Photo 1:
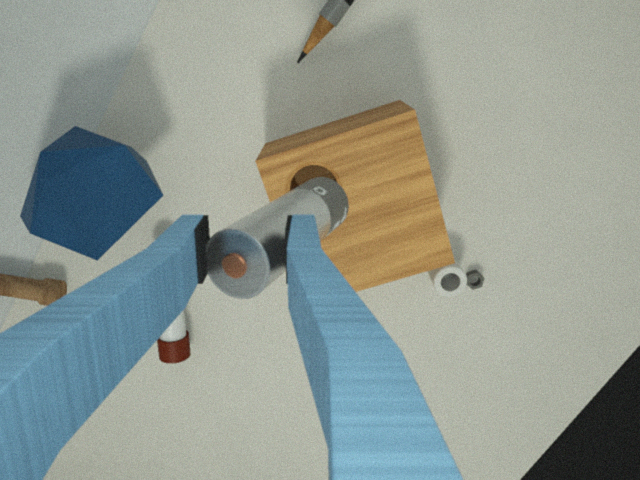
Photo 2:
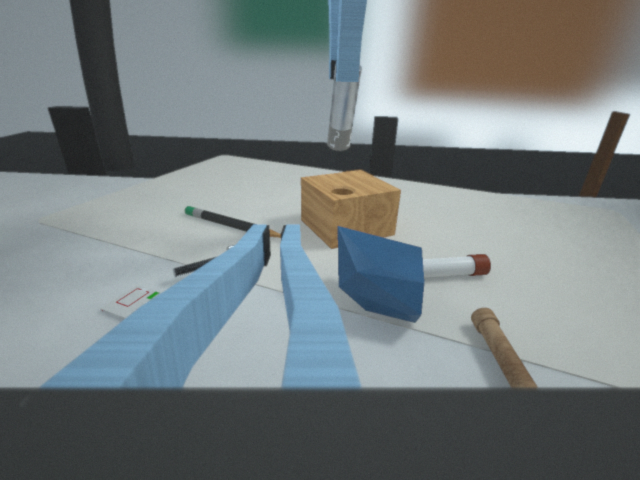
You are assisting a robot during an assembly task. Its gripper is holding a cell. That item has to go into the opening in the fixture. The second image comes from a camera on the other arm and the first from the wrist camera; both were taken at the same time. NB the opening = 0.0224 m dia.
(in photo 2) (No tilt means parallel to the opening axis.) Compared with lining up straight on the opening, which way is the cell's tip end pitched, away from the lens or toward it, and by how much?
Away from the lens, 20°
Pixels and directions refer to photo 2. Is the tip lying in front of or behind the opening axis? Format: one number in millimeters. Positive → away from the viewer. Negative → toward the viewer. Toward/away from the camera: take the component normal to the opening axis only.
3.0
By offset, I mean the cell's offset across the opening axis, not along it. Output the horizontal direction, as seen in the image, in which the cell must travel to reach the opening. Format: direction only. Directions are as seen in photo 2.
right
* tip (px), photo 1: (323, 203)
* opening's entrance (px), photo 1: (313, 189)
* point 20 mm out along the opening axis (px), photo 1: (313, 200)
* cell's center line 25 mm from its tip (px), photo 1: (298, 221)
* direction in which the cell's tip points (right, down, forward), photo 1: [0.36, -0.30, 0.88]
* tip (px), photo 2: (338, 144)
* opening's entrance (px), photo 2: (342, 190)
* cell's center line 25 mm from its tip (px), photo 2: (341, 119)
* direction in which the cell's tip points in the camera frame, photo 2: [-0.08, 0.67, 0.74]
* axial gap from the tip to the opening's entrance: 43.2 mm
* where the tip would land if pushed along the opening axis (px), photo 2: (336, 189)
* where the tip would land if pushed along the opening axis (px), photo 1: (322, 179)
